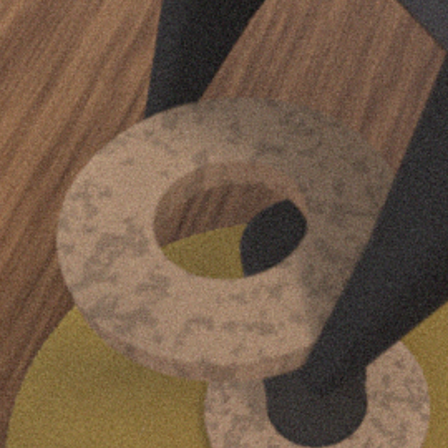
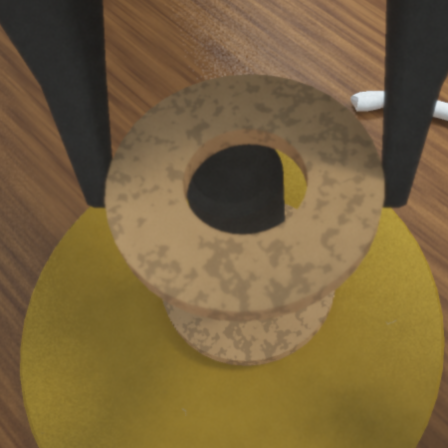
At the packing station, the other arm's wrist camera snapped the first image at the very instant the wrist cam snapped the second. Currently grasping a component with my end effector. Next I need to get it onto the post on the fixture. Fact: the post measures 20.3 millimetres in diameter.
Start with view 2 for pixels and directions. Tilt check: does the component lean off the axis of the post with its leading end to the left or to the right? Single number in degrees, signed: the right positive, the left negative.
-0.1
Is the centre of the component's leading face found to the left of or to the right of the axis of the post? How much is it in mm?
2.1 mm right
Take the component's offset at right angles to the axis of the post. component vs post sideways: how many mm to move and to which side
2.1 mm, left
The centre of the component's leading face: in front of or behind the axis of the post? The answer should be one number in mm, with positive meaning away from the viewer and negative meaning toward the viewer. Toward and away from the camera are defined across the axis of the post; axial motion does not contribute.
-12.8
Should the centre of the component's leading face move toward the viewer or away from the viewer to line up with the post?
away
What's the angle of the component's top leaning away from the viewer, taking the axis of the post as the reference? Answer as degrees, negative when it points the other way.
0.8
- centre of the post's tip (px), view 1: (303, 236)
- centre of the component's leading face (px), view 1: (234, 239)
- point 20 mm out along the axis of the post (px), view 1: (294, 138)
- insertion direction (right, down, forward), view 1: [0.03, 0.48, 0.87]
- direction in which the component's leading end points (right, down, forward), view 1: [0.02, 0.49, 0.87]
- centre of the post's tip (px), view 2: (232, 167)
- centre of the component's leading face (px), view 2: (247, 193)
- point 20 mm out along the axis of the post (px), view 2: (222, 104)
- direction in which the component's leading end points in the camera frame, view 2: [0.00, 0.54, 0.84]
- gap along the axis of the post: 10.9 mm
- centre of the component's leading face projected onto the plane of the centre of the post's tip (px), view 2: (250, 222)
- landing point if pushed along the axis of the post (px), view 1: (243, 287)
